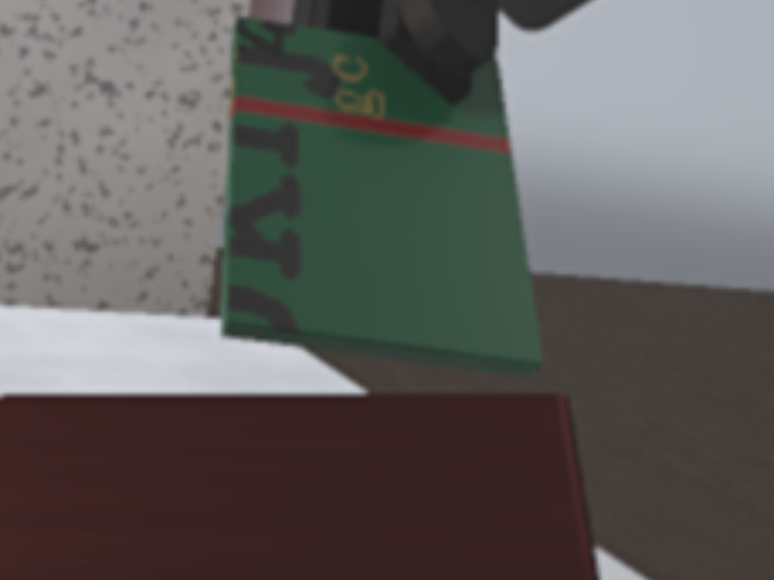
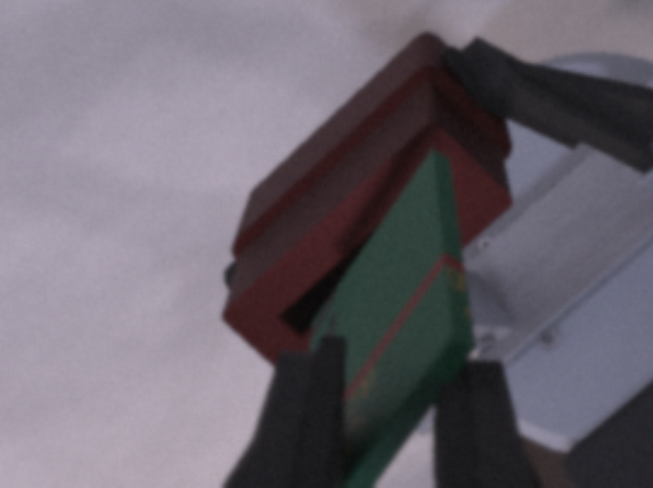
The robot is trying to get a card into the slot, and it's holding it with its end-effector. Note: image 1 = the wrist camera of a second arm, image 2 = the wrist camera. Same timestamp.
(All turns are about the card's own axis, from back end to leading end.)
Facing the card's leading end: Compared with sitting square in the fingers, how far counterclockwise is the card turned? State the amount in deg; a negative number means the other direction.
31

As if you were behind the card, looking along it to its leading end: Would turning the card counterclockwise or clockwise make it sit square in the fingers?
counterclockwise

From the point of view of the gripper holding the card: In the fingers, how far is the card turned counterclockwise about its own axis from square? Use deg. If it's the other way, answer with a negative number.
-31
